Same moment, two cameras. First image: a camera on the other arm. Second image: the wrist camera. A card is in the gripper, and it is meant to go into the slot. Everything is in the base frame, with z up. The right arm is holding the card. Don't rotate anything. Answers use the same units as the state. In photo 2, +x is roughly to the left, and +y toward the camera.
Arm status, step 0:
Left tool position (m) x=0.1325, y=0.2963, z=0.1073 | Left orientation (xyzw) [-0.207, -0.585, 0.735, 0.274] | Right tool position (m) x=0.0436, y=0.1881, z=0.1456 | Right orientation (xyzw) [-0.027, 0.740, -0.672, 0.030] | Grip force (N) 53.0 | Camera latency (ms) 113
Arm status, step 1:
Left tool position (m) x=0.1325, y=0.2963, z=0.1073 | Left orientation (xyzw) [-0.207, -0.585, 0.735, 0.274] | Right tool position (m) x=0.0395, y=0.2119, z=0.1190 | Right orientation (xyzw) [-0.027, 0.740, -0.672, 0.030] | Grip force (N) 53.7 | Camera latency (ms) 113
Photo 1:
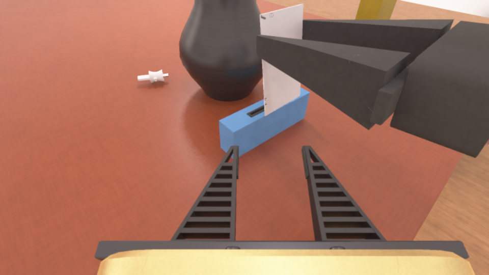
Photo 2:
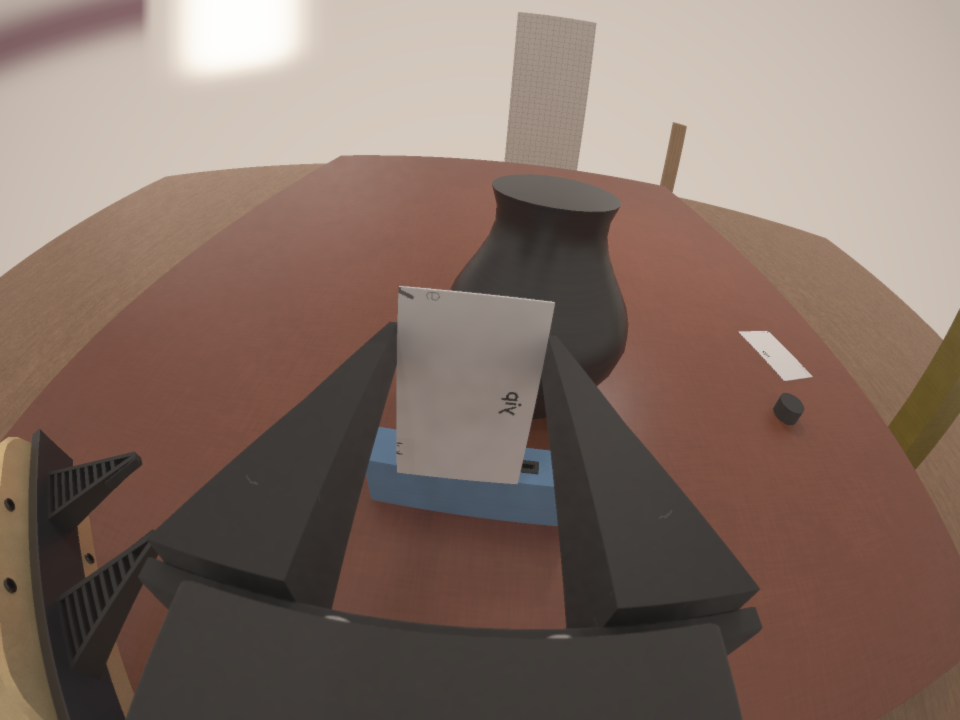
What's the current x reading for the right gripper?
0.0395 m
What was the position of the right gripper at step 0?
x=0.0436, y=0.1881, z=0.1456
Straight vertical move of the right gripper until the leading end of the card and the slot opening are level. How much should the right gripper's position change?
x=0.0000, y=0.0000, z=-0.0166
